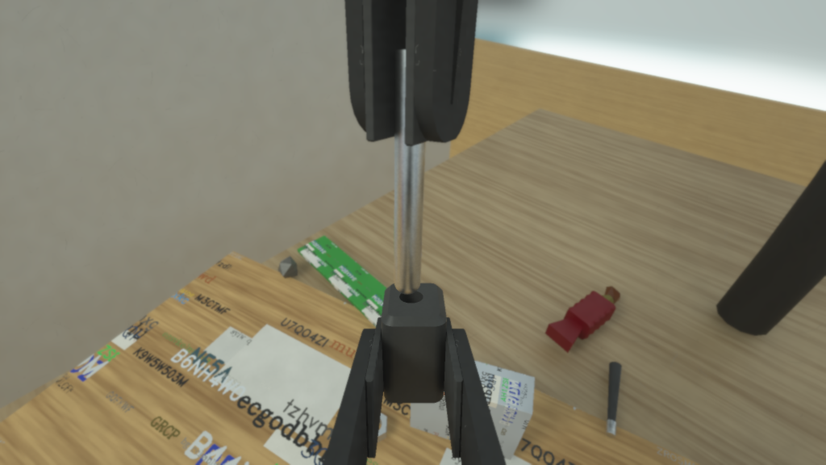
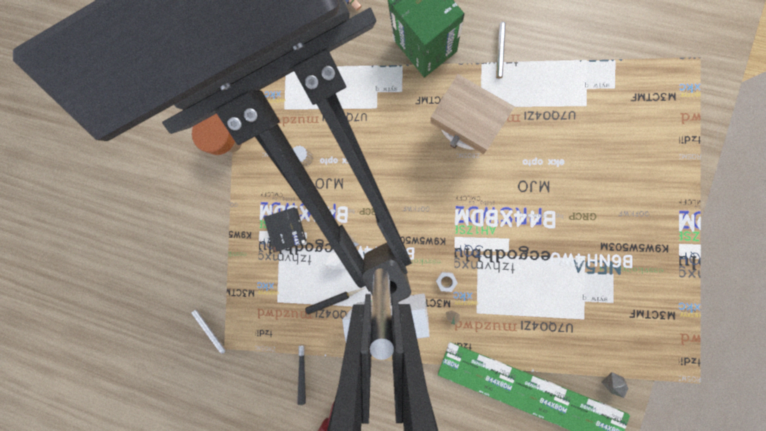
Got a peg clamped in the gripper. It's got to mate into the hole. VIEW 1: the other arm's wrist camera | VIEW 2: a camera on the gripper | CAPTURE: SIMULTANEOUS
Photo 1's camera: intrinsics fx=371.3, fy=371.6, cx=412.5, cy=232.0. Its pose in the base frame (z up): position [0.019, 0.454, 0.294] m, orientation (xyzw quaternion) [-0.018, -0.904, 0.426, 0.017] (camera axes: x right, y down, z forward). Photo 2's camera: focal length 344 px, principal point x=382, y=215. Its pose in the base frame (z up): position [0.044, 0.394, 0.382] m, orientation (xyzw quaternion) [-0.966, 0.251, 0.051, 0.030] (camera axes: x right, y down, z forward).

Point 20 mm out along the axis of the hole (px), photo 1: x=411, y=239
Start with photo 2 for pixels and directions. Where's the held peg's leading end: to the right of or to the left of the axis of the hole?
Left
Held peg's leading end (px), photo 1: x=407, y=292
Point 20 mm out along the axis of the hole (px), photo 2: x=392, y=306
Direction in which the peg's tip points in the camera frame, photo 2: [-0.01, -0.23, 0.97]
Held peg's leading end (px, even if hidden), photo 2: x=381, y=273
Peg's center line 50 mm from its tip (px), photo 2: x=381, y=330
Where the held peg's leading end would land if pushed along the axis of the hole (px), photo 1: x=407, y=320
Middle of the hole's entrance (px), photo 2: x=389, y=287
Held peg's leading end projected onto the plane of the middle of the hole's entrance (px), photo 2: x=380, y=266
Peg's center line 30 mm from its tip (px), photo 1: x=409, y=188
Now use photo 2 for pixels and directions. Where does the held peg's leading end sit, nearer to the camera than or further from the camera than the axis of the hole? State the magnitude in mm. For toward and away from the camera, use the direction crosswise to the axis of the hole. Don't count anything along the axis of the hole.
Nearer, 12.3 mm
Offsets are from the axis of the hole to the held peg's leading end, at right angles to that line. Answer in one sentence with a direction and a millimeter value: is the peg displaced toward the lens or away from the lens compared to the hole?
It is displaced 12.3 mm toward the lens.
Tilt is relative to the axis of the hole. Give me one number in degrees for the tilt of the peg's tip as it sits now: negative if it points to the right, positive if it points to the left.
-2°
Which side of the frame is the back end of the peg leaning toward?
Left
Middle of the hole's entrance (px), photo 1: x=411, y=296
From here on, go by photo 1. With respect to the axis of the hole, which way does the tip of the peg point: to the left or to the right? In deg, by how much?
Left, 1°
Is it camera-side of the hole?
Yes.
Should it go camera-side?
No.
